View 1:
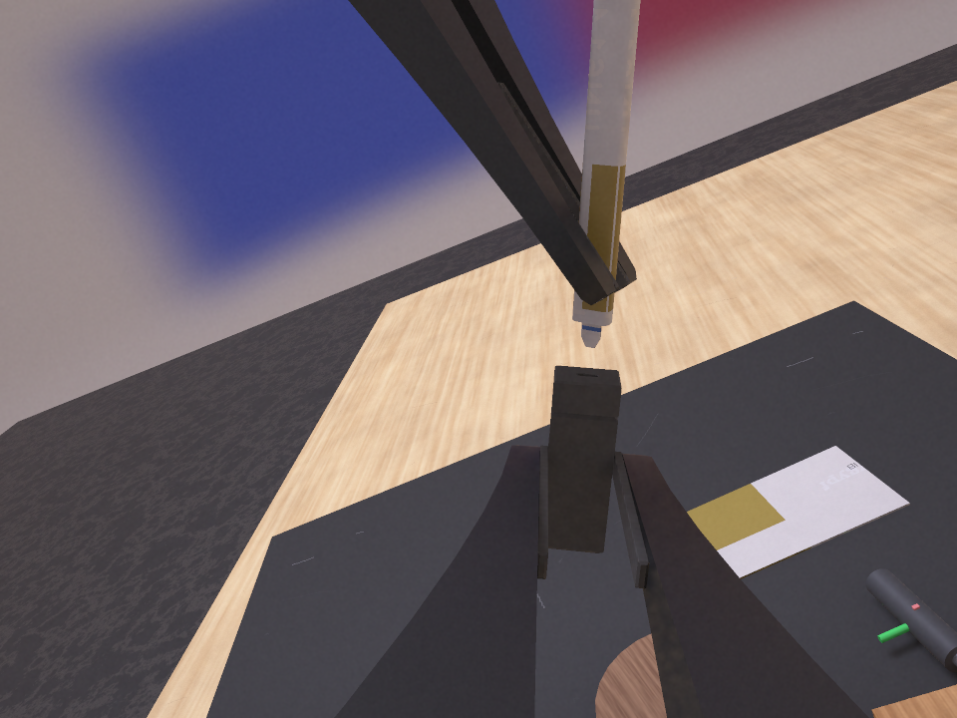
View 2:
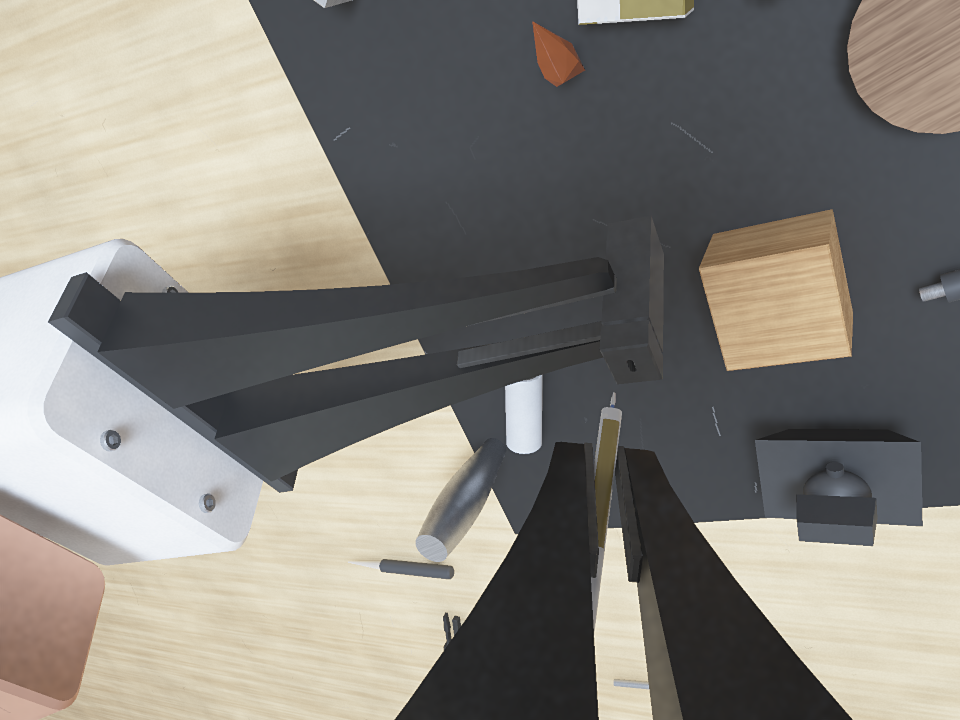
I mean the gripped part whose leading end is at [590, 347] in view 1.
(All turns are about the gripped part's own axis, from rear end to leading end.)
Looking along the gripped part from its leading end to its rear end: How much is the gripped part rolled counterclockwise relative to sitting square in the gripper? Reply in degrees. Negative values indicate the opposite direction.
-1
